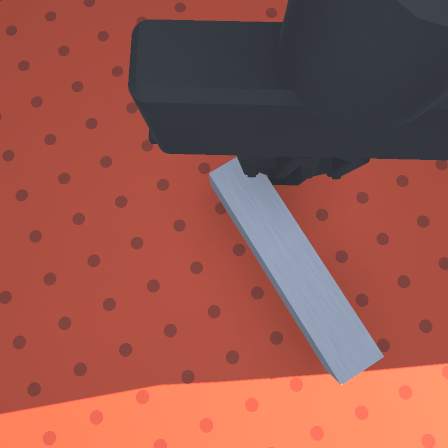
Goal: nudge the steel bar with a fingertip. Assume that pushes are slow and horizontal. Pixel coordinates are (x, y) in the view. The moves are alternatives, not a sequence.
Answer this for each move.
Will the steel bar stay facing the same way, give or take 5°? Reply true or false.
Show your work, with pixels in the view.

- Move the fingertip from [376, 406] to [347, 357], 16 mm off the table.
Center of mass: [287, 261]
The line of the push goes through the center of mass.
That leaves almost no lever to turn it.
Answer: true

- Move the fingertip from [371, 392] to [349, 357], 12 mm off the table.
Center of mass: [287, 261]
The line of the push goes through the center of mass.
That leaves almost no lever to turn it.
Answer: true
